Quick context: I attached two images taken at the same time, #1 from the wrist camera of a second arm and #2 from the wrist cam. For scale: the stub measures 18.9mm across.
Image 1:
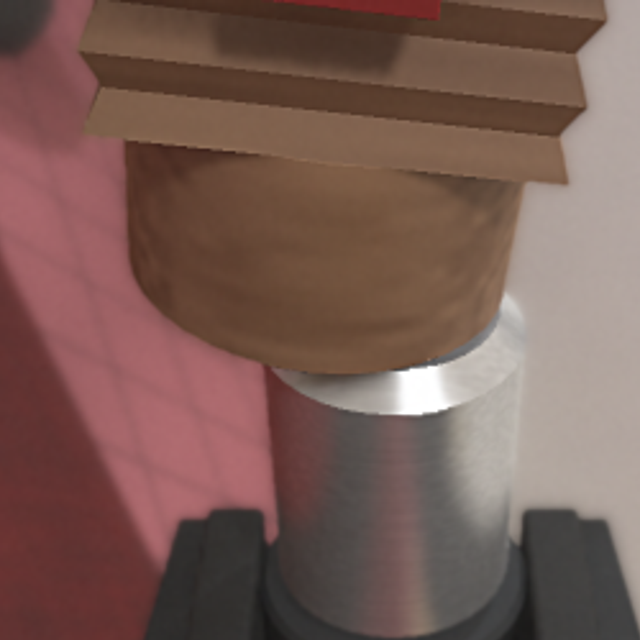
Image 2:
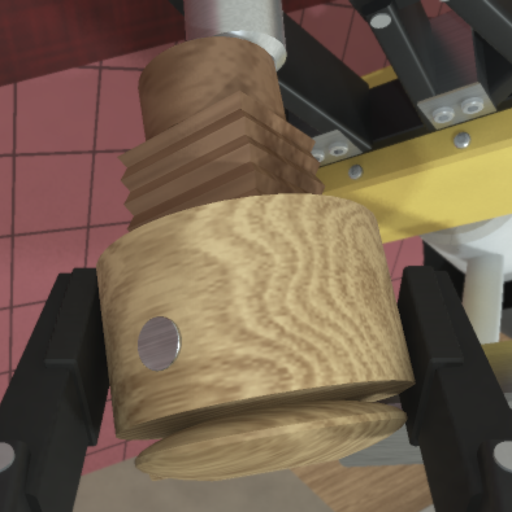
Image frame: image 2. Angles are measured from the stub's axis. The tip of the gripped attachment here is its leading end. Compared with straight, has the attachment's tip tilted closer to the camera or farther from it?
Farther from the camera.

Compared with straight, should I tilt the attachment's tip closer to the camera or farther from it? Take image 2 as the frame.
Closer to the camera.

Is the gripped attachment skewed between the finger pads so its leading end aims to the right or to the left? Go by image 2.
Left
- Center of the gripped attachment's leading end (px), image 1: (318, 260)
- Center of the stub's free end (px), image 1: (393, 305)
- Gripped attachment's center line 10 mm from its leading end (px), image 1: (330, 126)
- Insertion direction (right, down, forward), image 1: [0.00, 0.67, 0.74]
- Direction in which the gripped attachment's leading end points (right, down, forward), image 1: [-0.11, 0.67, 0.73]
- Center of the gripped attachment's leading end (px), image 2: (207, 80)
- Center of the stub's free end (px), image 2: (237, 69)
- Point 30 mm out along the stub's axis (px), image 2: (250, 219)
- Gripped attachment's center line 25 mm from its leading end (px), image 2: (228, 200)
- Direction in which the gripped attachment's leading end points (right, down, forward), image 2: [-0.17, -0.96, 0.24]
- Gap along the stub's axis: 1.6 mm
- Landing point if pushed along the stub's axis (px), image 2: (206, 72)
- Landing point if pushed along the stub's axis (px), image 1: (319, 280)
